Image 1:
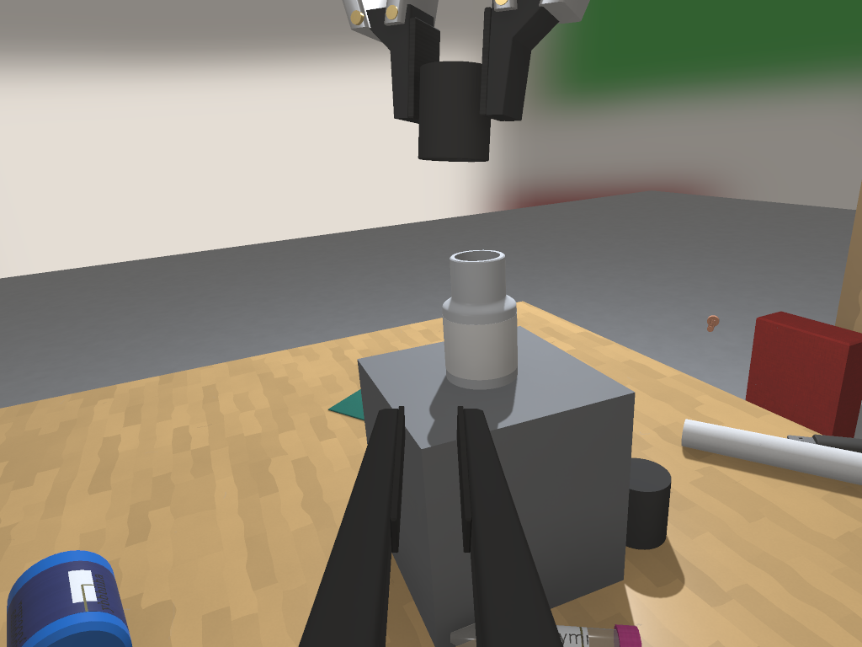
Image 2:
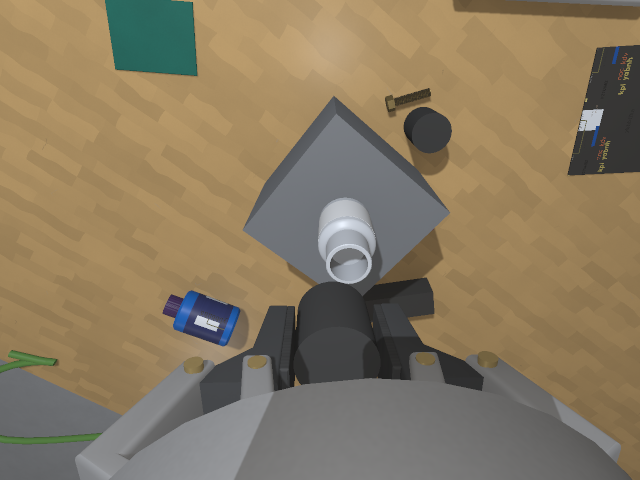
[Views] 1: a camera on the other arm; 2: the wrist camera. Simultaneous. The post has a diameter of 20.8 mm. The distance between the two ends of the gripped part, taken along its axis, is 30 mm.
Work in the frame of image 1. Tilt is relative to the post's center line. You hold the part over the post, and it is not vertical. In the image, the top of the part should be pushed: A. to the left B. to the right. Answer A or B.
A
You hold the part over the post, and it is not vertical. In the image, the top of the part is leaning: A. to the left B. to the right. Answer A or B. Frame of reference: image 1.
B
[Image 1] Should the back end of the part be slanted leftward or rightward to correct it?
It should be slanted leftward.
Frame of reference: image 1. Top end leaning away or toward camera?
away
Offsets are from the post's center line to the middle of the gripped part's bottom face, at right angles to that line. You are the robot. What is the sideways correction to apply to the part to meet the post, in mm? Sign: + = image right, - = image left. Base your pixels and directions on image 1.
+7.2 mm
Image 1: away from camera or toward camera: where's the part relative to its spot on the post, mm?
away from camera, 3.2 mm
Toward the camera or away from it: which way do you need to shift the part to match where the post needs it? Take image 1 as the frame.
Toward
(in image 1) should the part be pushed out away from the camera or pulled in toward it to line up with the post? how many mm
pulled in toward the camera, 3.2 mm
